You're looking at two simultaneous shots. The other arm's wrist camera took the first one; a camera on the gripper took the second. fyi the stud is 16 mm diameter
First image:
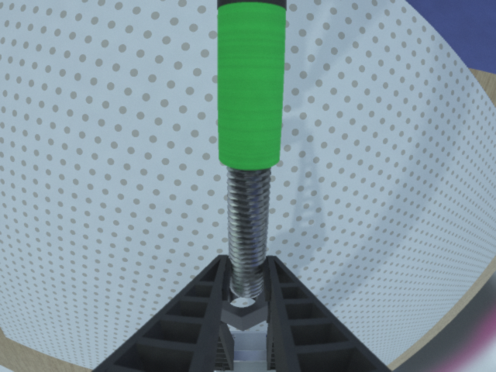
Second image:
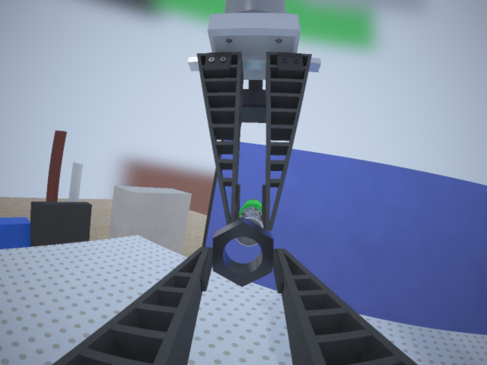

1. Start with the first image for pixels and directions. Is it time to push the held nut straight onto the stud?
No. Swing the held nut's tail end 3 degrees left and 2 degrees toward the camera, pivoting on its leading end. Shift the held nut 2.2 mm right and 5.2 mm toward the camera. Then push it straight on.
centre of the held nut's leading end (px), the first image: (242, 294)
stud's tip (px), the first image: (246, 286)
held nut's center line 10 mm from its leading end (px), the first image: (243, 305)
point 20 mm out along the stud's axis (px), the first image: (246, 311)
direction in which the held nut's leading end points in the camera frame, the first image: [-0.04, -0.88, -0.47]
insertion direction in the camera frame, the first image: [0.02, -0.90, -0.44]
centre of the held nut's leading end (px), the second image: (242, 246)
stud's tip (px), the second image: (248, 232)
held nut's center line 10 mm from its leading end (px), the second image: (242, 253)
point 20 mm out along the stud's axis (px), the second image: (247, 240)
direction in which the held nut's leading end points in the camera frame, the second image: [0.00, -0.04, 1.00]
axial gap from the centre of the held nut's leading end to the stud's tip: 11.7 mm
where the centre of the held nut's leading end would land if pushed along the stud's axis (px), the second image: (244, 241)
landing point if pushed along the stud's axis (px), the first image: (242, 278)
